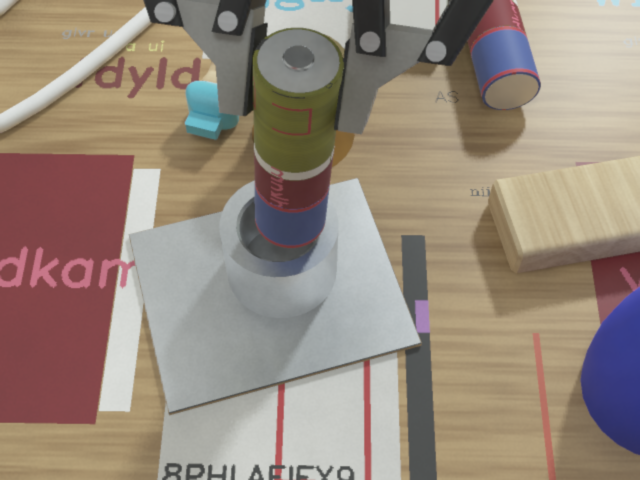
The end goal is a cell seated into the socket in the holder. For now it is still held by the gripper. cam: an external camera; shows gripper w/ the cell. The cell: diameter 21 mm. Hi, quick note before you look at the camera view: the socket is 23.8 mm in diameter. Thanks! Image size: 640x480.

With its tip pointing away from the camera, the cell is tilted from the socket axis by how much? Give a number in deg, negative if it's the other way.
1
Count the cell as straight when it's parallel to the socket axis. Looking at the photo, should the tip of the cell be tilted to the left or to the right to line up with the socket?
To the right.
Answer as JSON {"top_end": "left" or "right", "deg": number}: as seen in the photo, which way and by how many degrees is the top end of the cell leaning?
{"top_end": "right", "deg": 3}
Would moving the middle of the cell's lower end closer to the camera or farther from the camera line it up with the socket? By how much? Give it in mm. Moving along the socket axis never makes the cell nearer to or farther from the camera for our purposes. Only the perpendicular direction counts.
0 mm
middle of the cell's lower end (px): (290,217)
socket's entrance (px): (279,224)
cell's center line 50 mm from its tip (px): (295,113)
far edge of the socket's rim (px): (277,191)
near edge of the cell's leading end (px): (292,248)
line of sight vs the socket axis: 32°
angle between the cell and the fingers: 41°
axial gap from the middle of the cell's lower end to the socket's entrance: 3 mm
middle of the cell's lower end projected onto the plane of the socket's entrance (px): (290,223)
